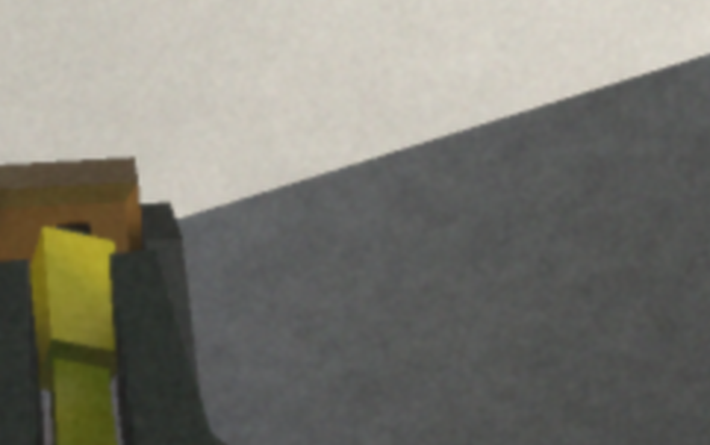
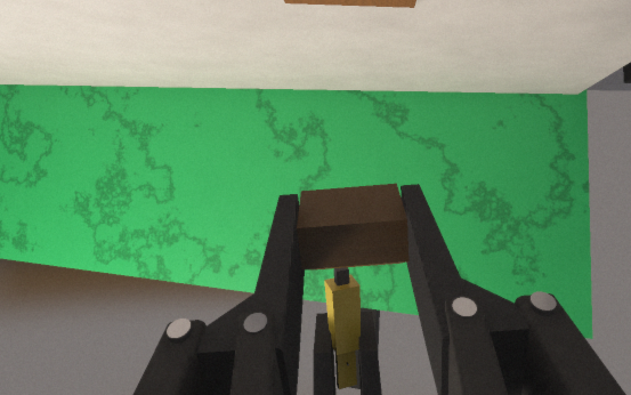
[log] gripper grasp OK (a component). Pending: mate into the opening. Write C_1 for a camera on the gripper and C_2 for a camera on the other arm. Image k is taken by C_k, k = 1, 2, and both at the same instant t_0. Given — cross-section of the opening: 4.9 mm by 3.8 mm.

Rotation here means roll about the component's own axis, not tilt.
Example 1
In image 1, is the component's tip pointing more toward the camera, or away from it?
Away

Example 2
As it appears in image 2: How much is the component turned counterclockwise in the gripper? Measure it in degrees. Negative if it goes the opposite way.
18.7

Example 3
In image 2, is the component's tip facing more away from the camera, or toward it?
Toward

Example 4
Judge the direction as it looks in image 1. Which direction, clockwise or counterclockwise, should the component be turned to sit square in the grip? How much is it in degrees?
18.7° counterclockwise

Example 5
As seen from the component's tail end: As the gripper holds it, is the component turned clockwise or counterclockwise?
Clockwise
